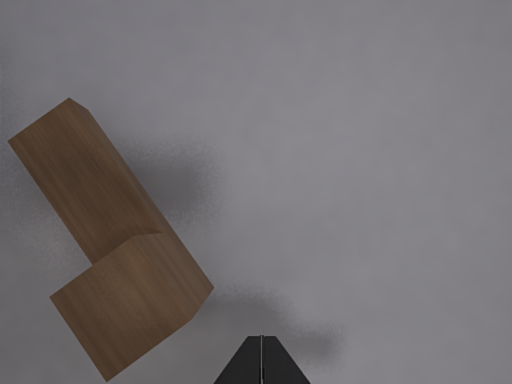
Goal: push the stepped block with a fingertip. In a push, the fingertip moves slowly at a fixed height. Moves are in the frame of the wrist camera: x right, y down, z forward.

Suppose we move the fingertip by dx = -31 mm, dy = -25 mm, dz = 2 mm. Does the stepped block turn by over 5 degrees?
No.

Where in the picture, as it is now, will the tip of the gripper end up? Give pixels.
(185, 285)
